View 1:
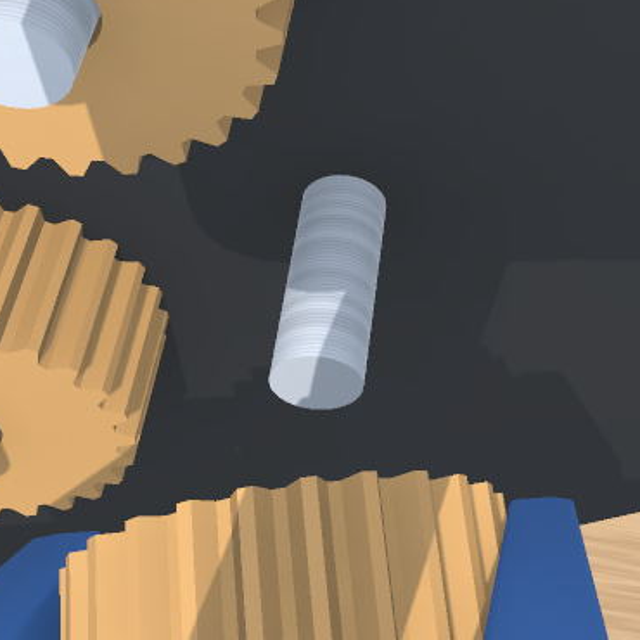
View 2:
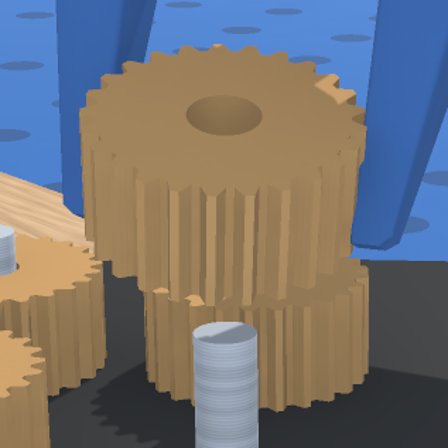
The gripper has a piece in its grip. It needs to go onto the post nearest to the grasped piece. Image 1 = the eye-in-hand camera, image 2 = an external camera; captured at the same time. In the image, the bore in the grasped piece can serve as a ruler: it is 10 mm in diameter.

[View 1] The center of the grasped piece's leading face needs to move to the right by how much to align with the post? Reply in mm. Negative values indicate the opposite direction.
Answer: 0
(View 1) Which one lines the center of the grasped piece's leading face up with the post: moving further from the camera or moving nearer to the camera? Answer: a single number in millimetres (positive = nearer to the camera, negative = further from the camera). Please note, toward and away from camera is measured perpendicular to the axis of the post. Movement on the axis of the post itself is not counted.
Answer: 0
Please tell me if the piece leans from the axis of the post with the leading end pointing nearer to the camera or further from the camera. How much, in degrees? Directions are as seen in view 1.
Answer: Nearer, 13.1 degrees
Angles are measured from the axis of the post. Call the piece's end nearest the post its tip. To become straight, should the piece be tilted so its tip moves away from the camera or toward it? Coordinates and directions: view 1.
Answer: It should be tilted so its tip moves away from the camera.
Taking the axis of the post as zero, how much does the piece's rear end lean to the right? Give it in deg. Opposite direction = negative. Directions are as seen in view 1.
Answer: 13.5
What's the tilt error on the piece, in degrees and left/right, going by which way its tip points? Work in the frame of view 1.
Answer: 13.5° left
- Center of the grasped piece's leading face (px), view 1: x=292, y=540
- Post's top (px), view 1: x=316, y=383
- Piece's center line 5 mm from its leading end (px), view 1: x=297, y=599
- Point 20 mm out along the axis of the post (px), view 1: x=285, y=581
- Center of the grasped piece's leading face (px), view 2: x=222, y=221
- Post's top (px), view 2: x=225, y=332
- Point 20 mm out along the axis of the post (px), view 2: x=222, y=194
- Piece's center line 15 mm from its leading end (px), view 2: x=224, y=127
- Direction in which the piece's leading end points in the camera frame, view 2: [-0.07, 0.80, 0.60]
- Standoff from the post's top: 16 mm
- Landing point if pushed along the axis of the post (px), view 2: x=224, y=332
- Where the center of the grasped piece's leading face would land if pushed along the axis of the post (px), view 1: x=317, y=384
